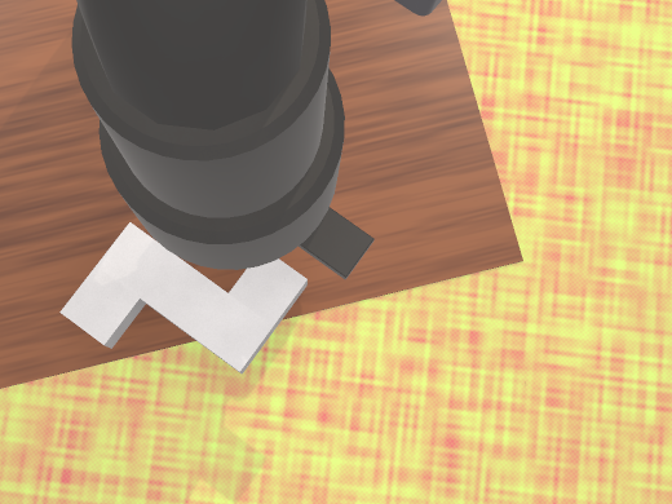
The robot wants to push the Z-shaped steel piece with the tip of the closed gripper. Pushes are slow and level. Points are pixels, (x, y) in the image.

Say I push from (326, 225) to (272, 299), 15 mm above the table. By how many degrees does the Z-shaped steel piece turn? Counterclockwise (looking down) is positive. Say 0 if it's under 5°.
-14
